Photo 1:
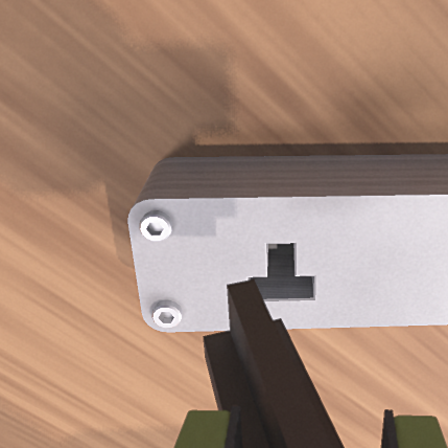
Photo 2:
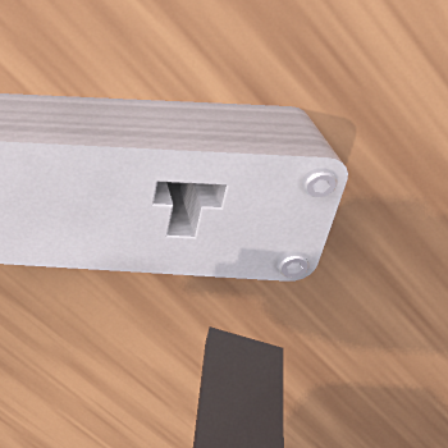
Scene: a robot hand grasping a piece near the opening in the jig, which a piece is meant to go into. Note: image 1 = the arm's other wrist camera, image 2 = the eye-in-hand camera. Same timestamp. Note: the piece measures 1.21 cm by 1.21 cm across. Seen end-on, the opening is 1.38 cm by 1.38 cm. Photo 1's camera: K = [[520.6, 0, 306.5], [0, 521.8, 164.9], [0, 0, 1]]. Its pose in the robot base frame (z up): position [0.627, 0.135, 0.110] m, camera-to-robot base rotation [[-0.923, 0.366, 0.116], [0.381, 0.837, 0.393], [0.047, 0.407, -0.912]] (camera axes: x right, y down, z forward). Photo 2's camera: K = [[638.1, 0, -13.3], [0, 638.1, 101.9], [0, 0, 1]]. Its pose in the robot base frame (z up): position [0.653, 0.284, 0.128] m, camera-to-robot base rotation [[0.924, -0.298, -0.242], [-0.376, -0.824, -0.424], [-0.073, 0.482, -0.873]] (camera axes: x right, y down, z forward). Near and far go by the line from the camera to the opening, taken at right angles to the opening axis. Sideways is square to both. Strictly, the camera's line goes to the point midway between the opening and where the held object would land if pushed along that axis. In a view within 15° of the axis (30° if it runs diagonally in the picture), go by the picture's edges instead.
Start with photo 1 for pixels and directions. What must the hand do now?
Swing the piece's back end 17 degrees left and 3 degrees to the far side, pivoting on its leading end. Shift the piece 6 mm right and 11 mm to the far side. Then push it straight in.
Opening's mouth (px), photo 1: [281, 272]
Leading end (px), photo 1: [242, 315]
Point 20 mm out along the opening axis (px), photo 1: [281, 342]
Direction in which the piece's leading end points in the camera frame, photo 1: [-0.34, -0.35, 0.87]
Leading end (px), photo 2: [238, 359]
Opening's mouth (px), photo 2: [186, 211]
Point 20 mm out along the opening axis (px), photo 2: [208, 281]
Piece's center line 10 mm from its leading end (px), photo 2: [235, 407]
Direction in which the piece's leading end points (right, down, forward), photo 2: [0.36, -0.48, 0.80]
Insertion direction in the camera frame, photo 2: [0.07, -0.48, 0.87]
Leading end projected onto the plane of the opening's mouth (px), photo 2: [204, 255]
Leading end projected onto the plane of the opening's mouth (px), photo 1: [251, 224]

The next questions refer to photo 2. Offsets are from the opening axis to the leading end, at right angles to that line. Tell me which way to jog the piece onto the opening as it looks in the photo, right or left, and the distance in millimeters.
Left, 1 millimeter

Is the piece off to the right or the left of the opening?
It's off to the right.

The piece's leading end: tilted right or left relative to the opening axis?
Right

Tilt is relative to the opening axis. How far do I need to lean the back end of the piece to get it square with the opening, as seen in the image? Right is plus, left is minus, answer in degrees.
17°
